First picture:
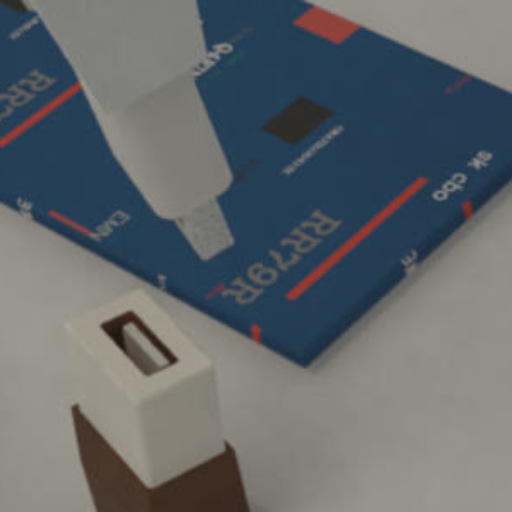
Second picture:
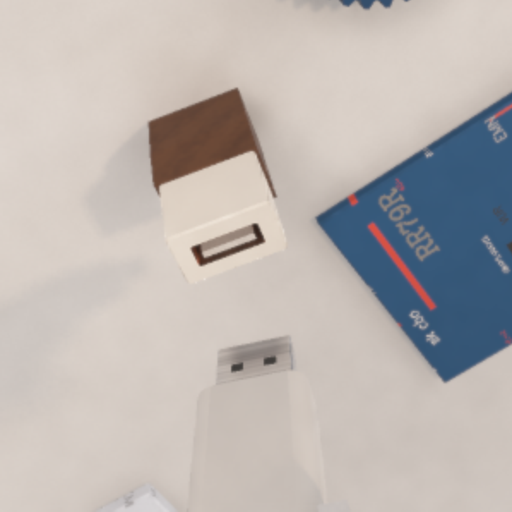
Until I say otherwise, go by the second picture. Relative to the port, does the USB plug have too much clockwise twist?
Yes.

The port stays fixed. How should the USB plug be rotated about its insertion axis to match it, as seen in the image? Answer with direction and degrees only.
counterclockwise 5 degrees

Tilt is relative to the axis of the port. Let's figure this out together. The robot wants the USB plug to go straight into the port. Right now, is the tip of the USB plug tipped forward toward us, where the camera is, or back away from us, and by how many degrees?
Back away from us, 13 degrees.

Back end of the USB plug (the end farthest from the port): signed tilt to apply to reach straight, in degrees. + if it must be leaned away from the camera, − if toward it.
13°

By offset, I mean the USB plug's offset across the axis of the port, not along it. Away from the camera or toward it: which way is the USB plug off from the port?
away

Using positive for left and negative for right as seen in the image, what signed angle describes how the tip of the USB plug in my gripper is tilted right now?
-8°

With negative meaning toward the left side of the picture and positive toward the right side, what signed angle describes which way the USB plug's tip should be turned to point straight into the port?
-8°

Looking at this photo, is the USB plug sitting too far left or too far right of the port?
It's sitting too far right.

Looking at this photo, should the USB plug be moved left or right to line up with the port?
It should be moved left.

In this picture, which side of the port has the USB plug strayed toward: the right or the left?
It has strayed toward the right.
